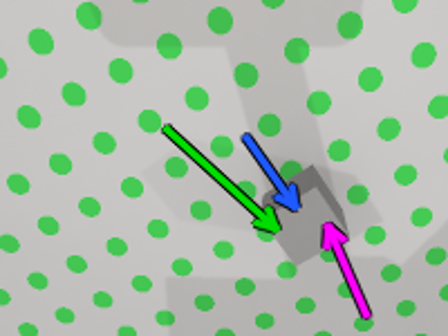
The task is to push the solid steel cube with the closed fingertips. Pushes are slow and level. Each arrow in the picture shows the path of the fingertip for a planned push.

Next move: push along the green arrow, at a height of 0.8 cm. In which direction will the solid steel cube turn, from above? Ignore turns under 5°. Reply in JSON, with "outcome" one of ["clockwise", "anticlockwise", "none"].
{"outcome": "anticlockwise"}
